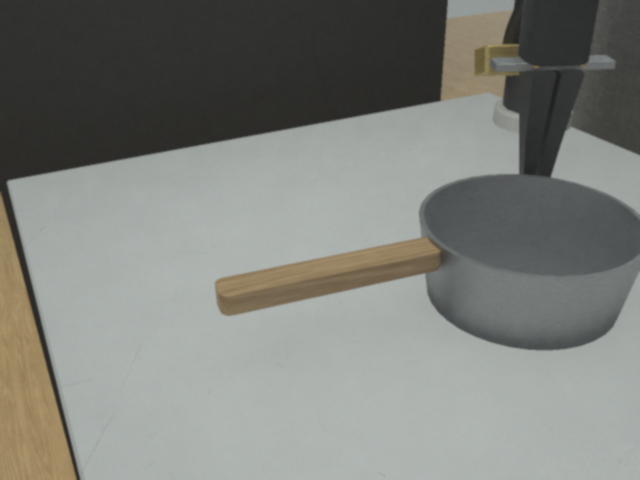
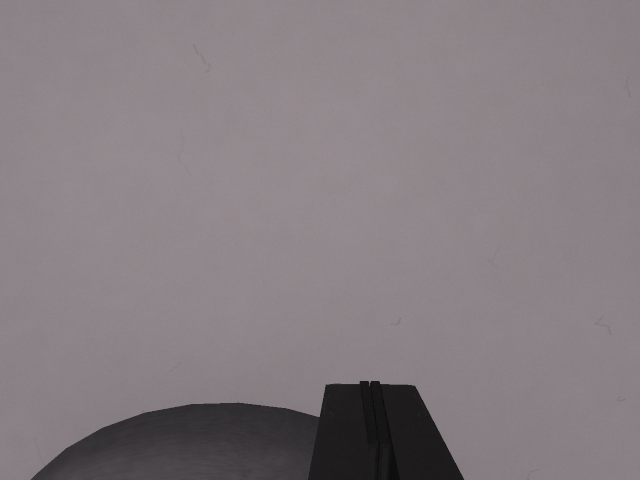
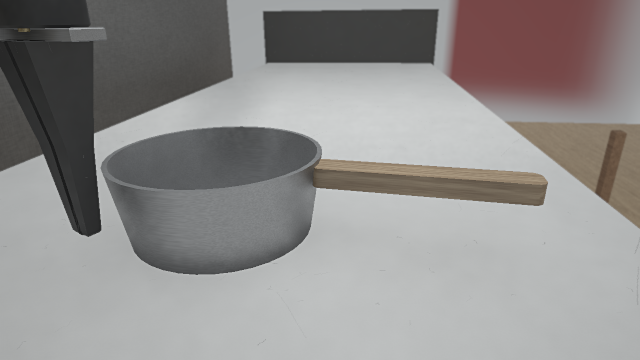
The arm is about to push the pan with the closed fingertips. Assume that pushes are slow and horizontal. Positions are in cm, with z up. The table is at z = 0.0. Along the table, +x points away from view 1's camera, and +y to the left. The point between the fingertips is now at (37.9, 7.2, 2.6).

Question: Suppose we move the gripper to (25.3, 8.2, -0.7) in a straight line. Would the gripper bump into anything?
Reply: Yes.
